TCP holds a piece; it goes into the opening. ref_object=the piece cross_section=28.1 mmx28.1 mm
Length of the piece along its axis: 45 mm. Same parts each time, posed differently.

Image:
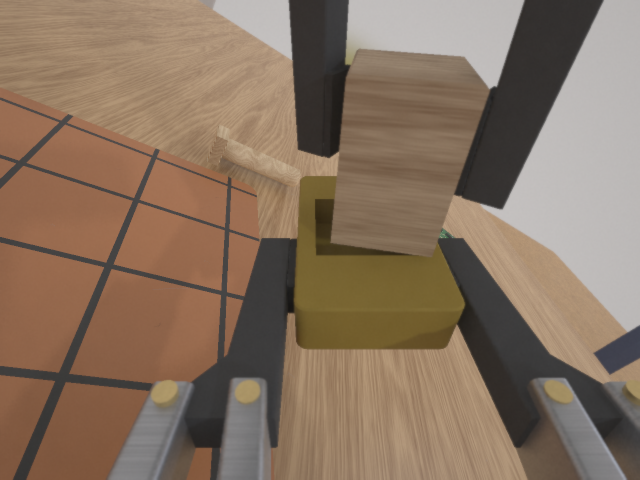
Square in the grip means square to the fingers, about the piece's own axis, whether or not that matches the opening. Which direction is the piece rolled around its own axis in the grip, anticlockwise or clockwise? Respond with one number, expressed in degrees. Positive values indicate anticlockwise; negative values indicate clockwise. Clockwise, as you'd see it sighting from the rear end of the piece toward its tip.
+24

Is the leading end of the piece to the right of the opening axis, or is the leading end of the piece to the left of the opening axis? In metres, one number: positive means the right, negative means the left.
+0.0054
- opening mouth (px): (363, 224)

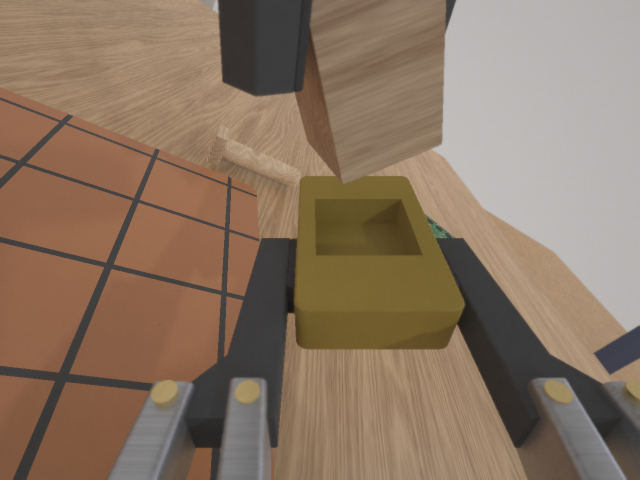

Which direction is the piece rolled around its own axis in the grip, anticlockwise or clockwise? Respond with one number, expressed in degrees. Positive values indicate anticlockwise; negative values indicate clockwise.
-28

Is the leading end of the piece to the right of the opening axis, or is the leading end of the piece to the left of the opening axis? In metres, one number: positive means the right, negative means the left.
-0.0010
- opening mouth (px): (363, 224)

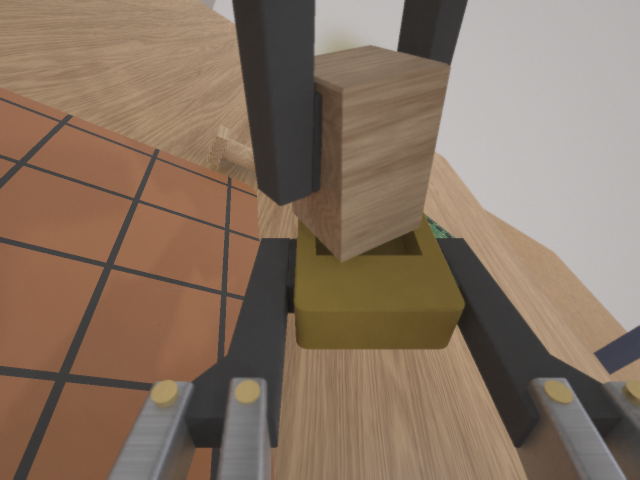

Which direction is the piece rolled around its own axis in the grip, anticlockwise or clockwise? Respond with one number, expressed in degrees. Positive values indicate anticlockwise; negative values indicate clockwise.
-7

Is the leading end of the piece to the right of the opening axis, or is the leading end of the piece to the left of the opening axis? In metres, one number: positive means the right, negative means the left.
-0.0030
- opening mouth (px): (363, 224)

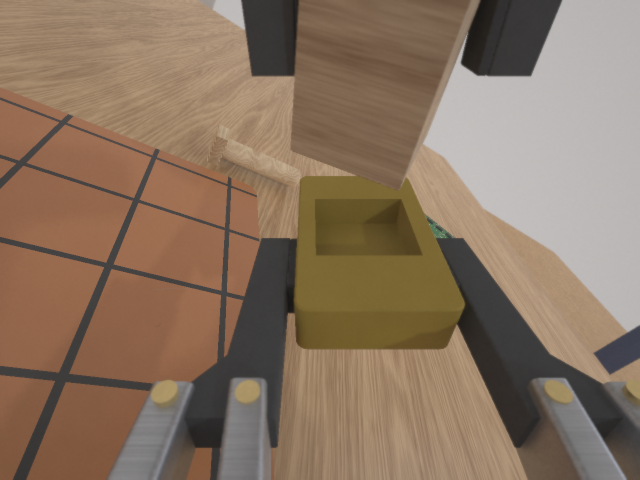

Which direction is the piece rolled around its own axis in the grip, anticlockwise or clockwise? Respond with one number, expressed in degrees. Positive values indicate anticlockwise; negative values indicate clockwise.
-26

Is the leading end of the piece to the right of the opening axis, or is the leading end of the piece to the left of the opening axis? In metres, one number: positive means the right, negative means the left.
-0.0026
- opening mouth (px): (363, 224)

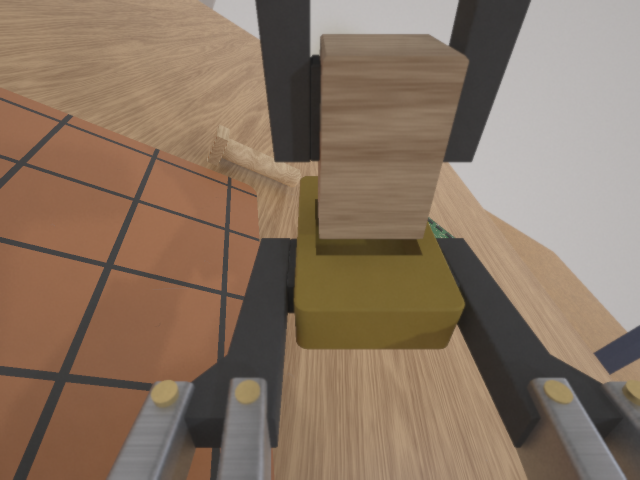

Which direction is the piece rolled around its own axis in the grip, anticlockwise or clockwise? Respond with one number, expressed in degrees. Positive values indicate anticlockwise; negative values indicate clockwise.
0

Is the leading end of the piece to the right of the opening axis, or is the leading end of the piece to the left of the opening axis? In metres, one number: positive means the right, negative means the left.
0.0000
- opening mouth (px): (363, 224)

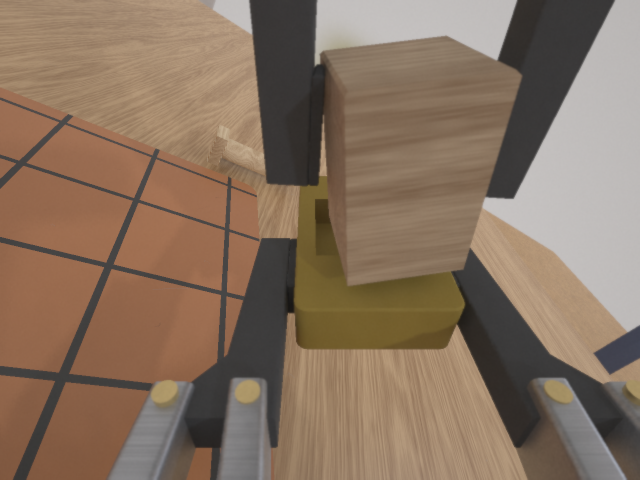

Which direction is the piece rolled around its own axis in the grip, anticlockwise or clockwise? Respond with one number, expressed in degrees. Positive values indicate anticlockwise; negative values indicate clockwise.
+10

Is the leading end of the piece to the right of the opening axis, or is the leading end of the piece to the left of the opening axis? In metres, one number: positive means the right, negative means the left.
+0.0080
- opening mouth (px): (363, 224)

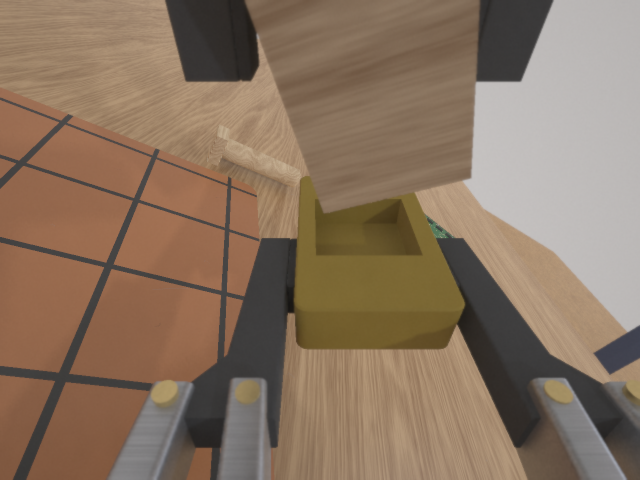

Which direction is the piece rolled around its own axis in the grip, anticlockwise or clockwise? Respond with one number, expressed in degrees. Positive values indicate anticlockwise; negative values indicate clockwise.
+1

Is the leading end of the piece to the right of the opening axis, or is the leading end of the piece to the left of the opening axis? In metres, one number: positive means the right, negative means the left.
+0.0029
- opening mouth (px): (363, 224)

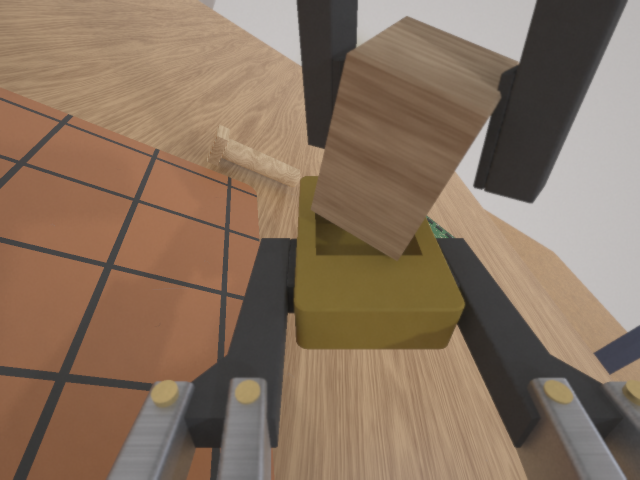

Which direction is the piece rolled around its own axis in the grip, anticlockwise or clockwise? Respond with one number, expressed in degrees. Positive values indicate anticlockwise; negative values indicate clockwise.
+8

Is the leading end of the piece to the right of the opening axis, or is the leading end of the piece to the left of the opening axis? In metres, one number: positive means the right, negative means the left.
+0.0026
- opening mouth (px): (363, 224)
